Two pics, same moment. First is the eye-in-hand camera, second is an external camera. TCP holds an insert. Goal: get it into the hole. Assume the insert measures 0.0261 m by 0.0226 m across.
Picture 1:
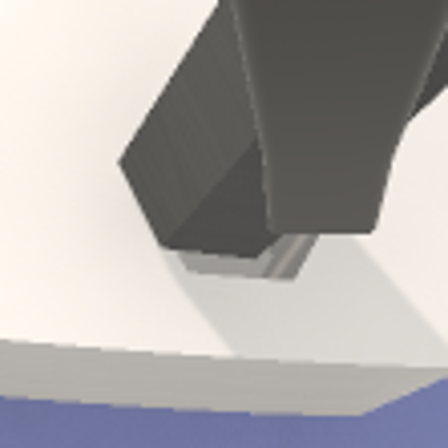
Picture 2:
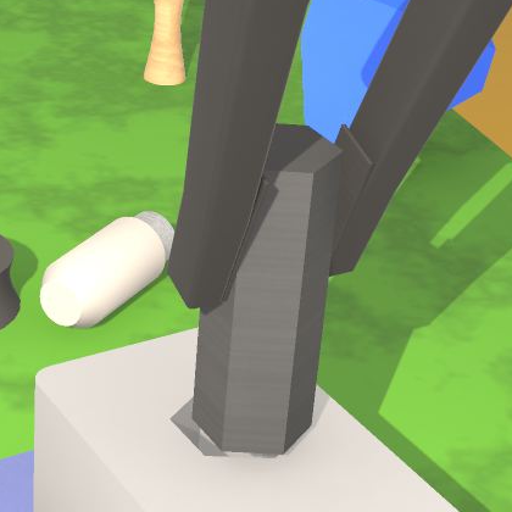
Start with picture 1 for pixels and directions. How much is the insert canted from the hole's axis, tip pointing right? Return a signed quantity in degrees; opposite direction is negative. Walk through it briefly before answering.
Tip at (210, 175)
10 mm back along its center line: (233, 148)
If it were straight, that would be at (233, 148)
The difference has a component of 0.0 px left
At about 7.45 px/mm, that's 0.0 / 7.45 = 0.0 mm
Its rear end leans asin(0.0 / 10) = 0° that way
Answer: 0
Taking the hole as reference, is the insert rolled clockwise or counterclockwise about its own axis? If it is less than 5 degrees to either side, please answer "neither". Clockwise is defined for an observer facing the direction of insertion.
neither
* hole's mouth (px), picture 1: (240, 187)
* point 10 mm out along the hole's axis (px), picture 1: (263, 162)
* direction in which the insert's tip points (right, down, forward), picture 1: [-0.35, 0.44, 0.83]
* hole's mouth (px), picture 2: (237, 421)
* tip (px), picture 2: (251, 422)
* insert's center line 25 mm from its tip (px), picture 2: (261, 323)
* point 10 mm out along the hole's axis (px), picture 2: (241, 383)
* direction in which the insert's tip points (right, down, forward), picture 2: [-0.08, 0.89, 0.46]
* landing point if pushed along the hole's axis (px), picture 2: (250, 434)
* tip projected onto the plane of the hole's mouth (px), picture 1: (204, 183)
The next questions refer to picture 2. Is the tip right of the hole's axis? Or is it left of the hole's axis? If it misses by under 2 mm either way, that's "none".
right
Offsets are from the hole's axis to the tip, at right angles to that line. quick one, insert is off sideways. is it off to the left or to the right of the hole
to the right
